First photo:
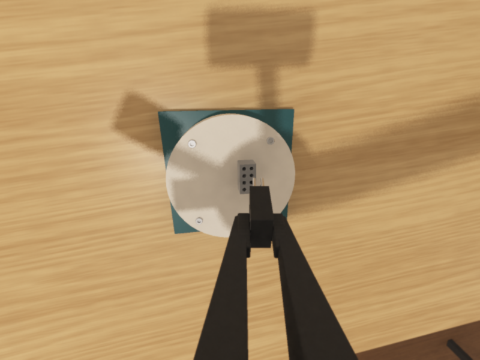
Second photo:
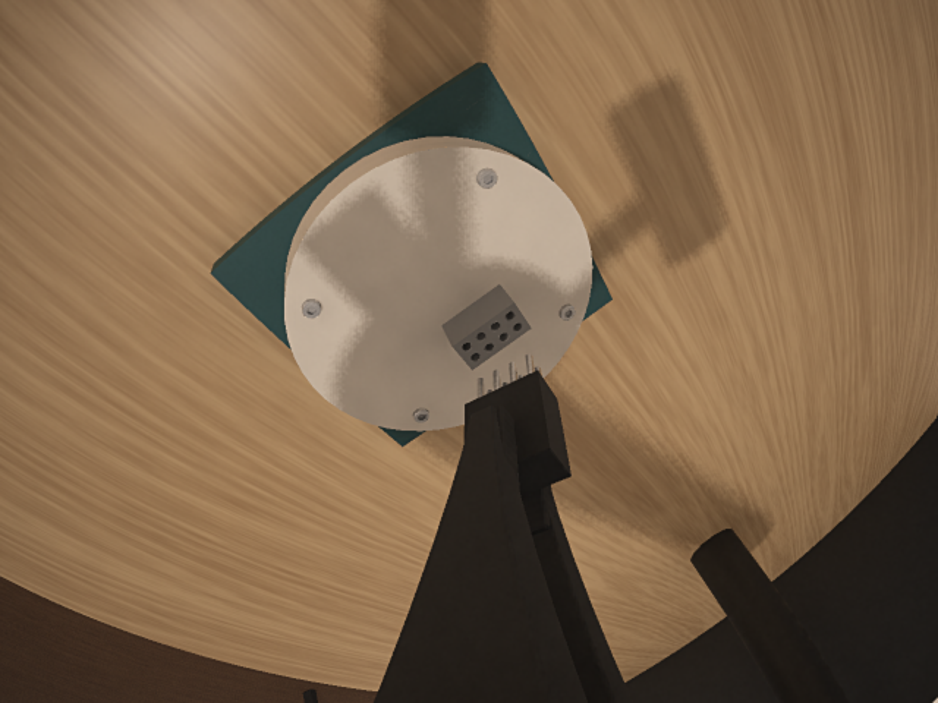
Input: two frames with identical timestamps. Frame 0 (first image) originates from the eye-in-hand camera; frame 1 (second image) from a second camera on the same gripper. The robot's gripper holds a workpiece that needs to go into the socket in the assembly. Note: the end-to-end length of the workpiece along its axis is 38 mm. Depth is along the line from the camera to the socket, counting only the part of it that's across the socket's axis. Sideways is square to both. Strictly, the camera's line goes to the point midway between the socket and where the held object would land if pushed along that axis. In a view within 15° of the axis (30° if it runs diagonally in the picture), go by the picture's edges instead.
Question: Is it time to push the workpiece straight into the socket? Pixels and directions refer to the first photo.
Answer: Not yet. Tilt the workpiece's back end 15° right and 10° to the near side, pivoting on its tip. Shift the workpiece 2.5 mm left and 3.7 mm to the near side. Then slide it straight in.
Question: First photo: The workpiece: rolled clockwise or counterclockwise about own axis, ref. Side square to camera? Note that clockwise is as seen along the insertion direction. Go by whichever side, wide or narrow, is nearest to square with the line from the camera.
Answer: clockwise
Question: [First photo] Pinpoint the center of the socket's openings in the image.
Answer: (248, 179)
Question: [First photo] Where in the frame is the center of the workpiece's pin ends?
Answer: (257, 188)
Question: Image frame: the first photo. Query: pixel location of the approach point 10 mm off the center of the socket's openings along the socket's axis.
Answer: (250, 184)
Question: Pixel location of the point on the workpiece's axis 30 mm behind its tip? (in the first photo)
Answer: (260, 223)
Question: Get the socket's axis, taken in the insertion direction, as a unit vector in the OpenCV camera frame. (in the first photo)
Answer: [-0.15, -0.33, 0.93]
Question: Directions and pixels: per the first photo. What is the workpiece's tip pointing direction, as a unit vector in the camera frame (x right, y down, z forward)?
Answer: [0.01, -0.58, 0.82]
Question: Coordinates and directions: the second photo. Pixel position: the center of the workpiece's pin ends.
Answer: (508, 375)
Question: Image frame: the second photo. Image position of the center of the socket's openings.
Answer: (492, 337)
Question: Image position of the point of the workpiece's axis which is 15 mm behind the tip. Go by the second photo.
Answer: (512, 411)
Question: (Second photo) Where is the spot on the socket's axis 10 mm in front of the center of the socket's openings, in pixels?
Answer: (505, 356)
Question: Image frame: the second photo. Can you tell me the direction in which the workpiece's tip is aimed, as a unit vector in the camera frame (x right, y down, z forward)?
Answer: [0.01, -0.58, 0.82]
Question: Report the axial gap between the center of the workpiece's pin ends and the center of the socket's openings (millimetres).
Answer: 12.8 mm
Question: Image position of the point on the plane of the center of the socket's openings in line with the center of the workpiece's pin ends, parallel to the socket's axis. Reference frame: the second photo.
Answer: (493, 349)
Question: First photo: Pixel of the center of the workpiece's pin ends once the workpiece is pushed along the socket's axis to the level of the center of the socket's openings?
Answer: (253, 181)
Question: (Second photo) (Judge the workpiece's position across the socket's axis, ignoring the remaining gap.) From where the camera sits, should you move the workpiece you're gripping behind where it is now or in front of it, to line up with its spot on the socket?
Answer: In front
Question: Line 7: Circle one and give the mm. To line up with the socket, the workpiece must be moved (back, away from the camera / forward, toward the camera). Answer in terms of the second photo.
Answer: Forward, toward the camera, 4.1 mm
